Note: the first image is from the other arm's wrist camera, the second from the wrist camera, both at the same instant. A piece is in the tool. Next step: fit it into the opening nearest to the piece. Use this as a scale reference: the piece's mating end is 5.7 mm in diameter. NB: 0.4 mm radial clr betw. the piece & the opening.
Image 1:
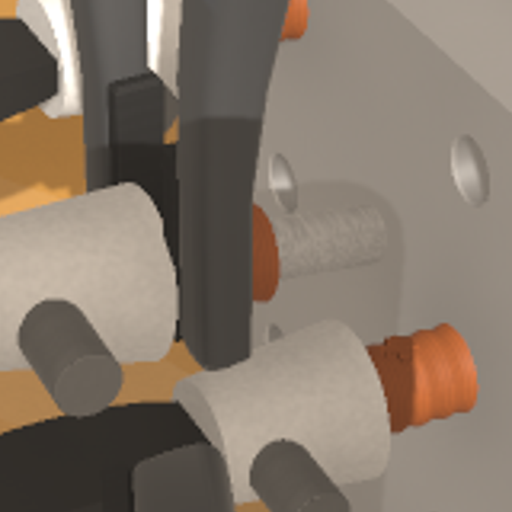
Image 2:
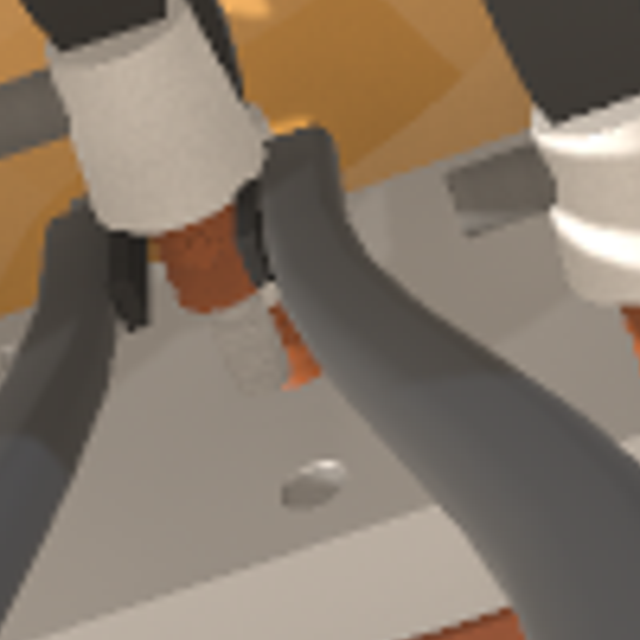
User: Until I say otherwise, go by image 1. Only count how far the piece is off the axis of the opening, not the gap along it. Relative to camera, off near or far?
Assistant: Far
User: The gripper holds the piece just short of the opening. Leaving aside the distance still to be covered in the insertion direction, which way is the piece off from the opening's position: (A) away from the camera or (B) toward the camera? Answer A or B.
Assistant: A
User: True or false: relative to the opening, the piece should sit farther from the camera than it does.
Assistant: False
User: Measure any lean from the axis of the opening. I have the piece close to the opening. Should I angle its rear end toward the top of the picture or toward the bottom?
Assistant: Bottom
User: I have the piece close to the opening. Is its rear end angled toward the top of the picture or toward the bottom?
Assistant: Top
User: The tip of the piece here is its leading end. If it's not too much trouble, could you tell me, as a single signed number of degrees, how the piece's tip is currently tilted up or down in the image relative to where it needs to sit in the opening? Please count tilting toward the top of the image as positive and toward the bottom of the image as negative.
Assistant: -5°
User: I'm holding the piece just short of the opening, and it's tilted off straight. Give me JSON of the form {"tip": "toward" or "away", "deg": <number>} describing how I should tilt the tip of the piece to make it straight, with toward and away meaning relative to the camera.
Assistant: {"tip": "toward", "deg": 2}
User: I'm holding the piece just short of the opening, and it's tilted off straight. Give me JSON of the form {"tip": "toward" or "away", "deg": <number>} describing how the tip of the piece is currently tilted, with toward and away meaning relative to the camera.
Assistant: {"tip": "away", "deg": 2}
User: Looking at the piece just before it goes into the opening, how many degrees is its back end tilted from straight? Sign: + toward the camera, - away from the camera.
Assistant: +2°
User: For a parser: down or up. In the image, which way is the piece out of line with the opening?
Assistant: down
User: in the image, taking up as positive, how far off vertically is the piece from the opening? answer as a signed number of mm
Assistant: -3 mm
